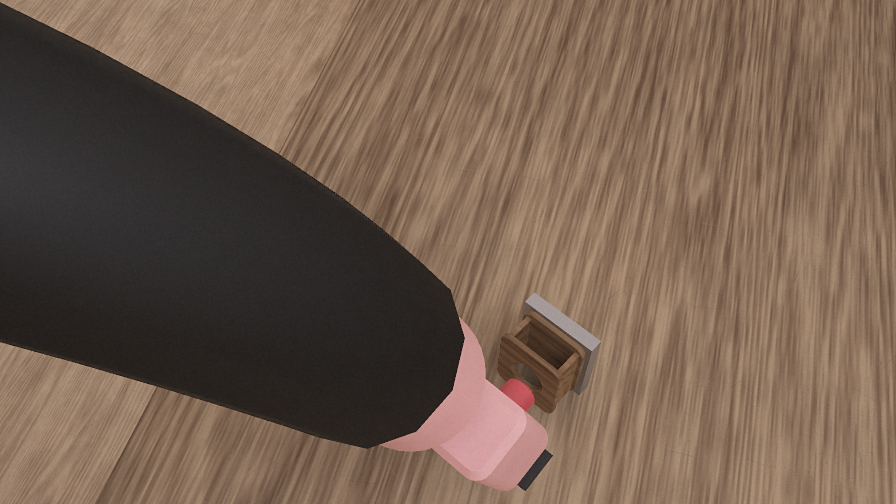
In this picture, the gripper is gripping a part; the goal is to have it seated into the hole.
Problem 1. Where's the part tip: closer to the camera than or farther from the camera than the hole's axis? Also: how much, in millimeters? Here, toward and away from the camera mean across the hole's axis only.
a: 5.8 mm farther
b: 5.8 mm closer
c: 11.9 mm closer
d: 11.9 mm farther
c
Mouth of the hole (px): [526, 377]
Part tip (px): [522, 390]
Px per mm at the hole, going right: 1.9
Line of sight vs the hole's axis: 65°
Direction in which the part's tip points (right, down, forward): [0.66, -0.58, 0.47]
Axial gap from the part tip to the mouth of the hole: 12.2 mm
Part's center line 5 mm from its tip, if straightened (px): [516, 396]
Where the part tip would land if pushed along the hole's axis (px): [537, 374]
